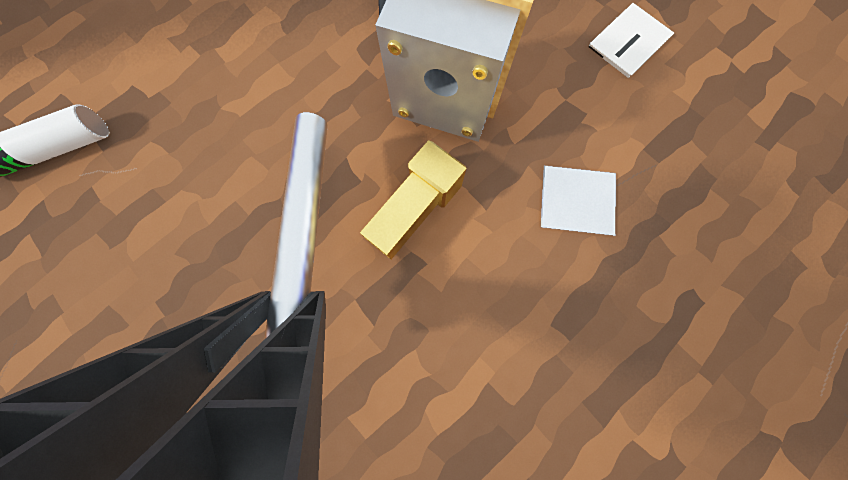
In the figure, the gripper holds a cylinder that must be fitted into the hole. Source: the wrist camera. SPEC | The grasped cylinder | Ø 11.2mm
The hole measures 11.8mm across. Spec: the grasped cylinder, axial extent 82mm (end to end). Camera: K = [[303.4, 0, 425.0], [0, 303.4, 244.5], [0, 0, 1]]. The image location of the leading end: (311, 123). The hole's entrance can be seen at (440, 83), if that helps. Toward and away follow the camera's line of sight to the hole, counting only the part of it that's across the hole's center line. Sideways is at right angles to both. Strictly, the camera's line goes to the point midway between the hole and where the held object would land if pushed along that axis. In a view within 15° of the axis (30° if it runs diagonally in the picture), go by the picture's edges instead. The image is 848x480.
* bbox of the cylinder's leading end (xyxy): [295, 112, 327, 133]
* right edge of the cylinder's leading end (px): (327, 127)
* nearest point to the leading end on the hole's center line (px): (419, 139)
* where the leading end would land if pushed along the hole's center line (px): (333, 75)
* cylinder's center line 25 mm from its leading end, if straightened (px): (283, 184)
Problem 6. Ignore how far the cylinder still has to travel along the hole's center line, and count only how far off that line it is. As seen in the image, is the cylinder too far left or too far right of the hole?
Too far left
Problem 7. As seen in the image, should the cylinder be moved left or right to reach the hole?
Right
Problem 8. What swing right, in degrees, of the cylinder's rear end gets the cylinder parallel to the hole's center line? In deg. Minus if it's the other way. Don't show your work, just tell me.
-15
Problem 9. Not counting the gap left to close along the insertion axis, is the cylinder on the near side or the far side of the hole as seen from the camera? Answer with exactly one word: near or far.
far
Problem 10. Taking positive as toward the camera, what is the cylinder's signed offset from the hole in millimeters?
-28.2 mm
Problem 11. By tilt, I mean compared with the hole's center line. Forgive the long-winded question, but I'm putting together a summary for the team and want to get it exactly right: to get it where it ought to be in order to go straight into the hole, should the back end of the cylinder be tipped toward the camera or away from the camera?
Away
